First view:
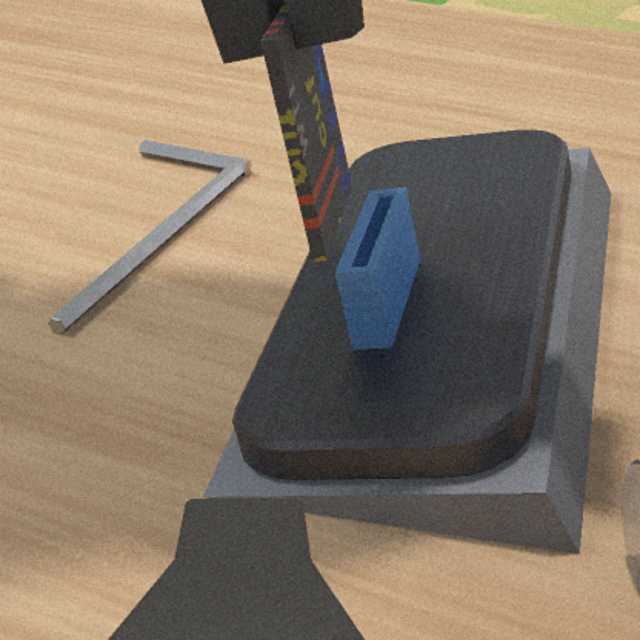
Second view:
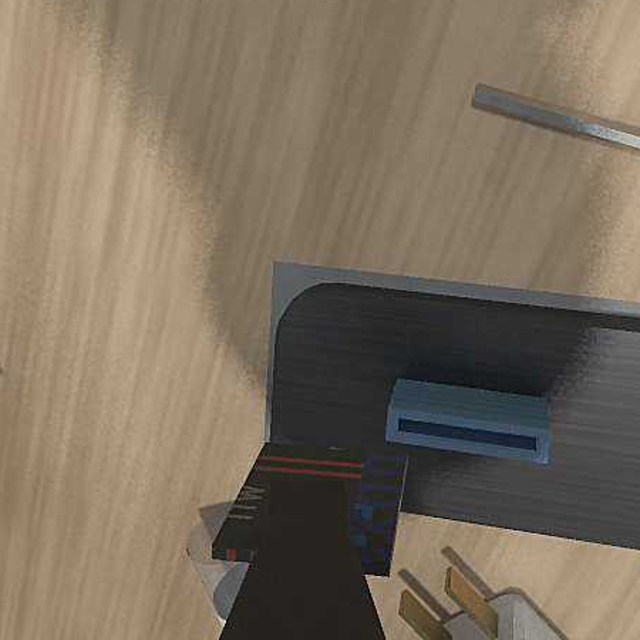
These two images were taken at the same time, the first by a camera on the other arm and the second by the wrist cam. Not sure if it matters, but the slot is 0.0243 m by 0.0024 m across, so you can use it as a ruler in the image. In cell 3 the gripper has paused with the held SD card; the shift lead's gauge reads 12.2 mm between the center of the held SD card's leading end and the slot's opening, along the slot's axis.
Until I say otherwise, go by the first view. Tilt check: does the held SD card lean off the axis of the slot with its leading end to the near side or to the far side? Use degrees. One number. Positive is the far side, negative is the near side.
-1.4
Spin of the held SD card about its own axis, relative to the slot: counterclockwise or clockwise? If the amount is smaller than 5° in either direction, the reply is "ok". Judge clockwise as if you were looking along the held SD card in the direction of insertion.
ok
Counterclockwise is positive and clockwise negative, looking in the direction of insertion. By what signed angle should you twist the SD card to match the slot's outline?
-3.7°
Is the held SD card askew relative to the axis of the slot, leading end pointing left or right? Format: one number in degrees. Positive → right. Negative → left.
0.1
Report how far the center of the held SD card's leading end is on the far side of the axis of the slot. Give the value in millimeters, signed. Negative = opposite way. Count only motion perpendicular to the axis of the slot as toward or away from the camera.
-20.5
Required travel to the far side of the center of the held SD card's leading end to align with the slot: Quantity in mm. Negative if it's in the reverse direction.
20.5
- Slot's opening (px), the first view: (372, 228)
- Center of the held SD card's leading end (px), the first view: (333, 222)
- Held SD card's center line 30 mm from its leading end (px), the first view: (288, 23)
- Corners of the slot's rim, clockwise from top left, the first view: (379, 194), (393, 193), (365, 265), (349, 266)
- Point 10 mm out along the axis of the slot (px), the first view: (360, 172)
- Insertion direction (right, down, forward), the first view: [0.22, 0.88, 0.43]
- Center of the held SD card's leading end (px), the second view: (335, 452)
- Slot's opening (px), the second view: (466, 435)
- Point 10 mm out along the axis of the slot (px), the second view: (464, 461)
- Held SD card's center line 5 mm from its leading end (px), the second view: (330, 466)
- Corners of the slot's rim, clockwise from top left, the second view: (398, 419), (538, 439), (536, 451), (397, 431)
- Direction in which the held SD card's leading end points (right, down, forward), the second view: [0.17, -0.21, 0.96]
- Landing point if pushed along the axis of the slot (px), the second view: (347, 422)
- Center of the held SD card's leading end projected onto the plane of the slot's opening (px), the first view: (350, 295)
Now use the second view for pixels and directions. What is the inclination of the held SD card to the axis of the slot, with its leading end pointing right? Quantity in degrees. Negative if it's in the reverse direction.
-1.2
